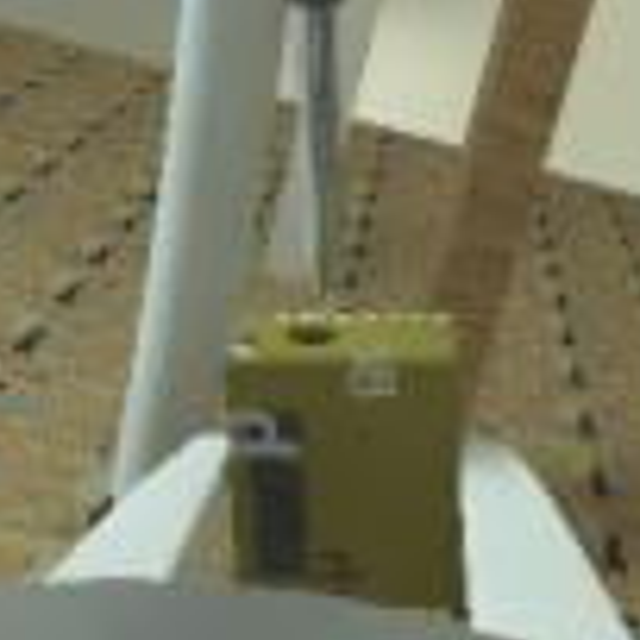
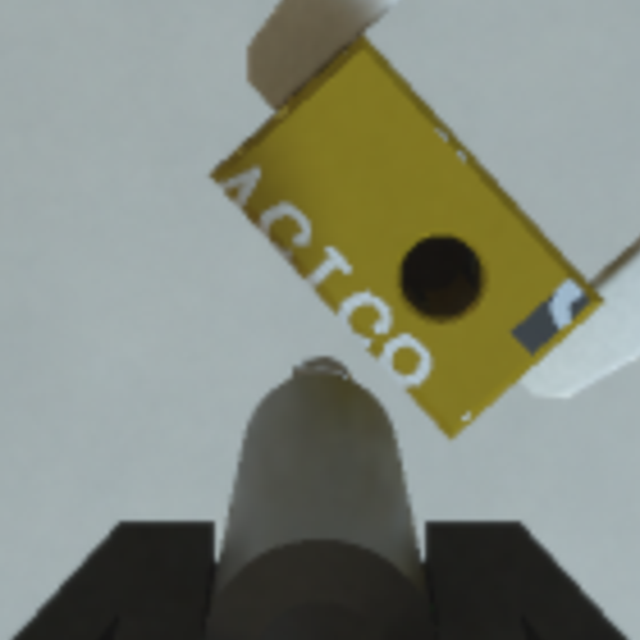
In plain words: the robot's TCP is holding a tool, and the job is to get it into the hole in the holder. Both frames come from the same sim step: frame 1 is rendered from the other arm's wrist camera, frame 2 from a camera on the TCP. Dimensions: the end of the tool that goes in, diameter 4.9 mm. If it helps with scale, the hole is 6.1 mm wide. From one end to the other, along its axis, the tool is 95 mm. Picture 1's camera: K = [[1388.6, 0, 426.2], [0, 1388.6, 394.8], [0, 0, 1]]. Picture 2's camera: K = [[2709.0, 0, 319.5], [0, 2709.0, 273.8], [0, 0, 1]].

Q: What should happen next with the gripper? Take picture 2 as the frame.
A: Shift the tool 9 mm right and 7 mm toward the top of the picture. Then slide it straight in.
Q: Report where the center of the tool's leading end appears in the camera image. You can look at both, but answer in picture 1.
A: (324,300)
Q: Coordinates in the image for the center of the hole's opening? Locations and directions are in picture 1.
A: (314,334)
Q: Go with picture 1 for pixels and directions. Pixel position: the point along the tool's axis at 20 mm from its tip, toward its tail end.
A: (320,137)
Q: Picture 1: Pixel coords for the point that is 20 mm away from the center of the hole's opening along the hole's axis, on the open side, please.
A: (308,161)
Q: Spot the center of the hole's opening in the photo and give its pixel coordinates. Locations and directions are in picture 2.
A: (441,276)
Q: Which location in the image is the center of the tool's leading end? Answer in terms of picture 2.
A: (320,378)
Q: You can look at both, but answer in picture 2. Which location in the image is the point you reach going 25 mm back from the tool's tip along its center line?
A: (320,424)
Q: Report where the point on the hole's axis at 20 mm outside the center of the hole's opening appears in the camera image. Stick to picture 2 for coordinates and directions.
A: (455,300)
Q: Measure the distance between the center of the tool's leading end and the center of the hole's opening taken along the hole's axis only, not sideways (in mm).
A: 0 mm
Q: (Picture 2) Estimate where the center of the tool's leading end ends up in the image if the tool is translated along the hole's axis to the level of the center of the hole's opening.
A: (320,378)
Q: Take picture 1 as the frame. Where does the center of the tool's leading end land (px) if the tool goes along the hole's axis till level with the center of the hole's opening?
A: (324,301)
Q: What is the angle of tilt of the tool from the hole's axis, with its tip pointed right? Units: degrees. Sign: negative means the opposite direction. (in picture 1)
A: 0
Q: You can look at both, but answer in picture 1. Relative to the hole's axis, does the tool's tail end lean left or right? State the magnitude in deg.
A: 0 degrees
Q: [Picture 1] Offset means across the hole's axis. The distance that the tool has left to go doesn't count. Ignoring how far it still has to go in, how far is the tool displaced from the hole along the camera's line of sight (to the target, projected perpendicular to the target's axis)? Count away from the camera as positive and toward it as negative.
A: +11 mm
